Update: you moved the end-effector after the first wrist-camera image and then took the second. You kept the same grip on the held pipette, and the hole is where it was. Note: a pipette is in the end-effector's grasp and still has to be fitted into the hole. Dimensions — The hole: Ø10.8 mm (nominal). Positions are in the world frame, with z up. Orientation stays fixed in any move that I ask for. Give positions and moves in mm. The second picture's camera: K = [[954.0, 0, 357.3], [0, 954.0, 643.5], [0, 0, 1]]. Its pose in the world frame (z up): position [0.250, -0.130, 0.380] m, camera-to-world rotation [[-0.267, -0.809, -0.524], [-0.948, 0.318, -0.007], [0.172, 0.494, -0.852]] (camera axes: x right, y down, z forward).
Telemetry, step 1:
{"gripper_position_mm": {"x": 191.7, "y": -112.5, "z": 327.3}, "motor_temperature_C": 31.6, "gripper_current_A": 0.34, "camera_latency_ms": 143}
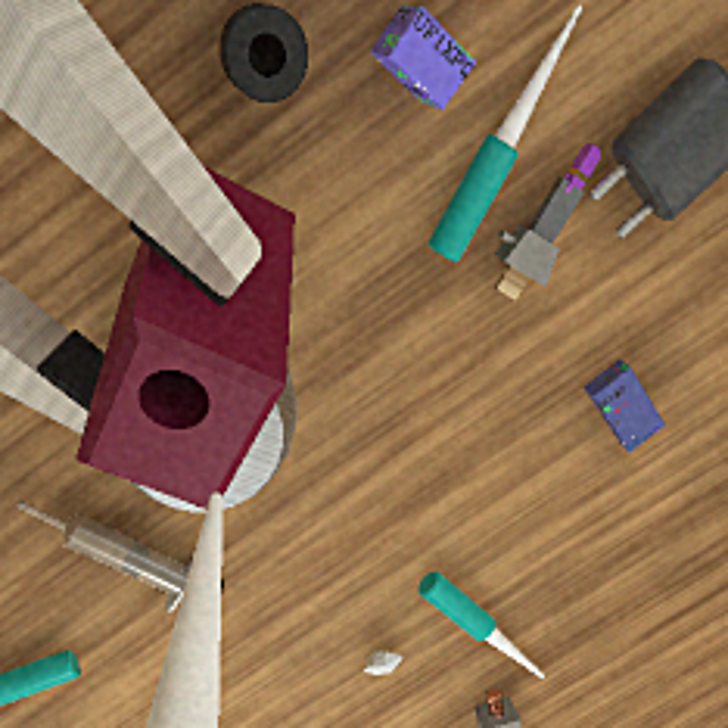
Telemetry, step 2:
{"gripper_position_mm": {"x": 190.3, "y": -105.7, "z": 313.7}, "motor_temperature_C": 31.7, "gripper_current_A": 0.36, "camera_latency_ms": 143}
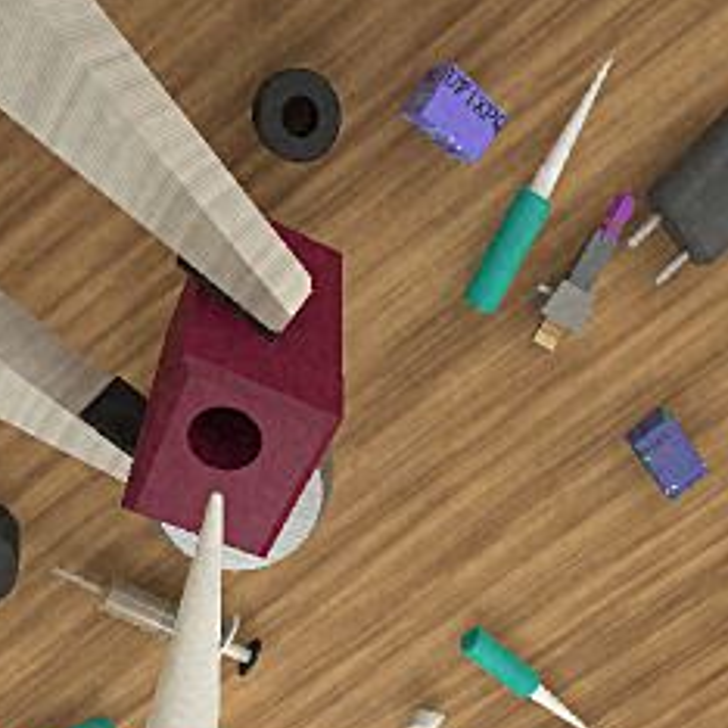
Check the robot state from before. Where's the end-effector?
{"x": 190.3, "y": -105.7, "z": 313.7}
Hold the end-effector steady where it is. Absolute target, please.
{"x": 190.3, "y": -105.7, "z": 313.7}
